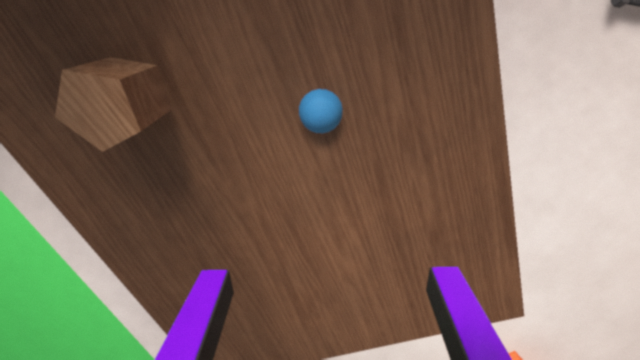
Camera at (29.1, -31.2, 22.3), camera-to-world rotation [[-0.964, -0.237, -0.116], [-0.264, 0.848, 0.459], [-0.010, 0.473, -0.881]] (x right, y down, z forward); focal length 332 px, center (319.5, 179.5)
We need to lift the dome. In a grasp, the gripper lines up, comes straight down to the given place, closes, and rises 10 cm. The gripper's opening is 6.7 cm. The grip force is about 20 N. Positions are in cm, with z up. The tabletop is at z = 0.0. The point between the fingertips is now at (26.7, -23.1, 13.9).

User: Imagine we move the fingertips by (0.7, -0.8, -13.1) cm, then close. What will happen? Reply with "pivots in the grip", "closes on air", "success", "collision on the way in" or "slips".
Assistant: slips

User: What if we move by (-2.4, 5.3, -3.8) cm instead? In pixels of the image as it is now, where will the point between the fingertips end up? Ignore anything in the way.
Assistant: (343, 308)

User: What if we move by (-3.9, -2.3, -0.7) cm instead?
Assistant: (456, 239)

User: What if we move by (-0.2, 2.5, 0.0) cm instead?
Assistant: (316, 328)
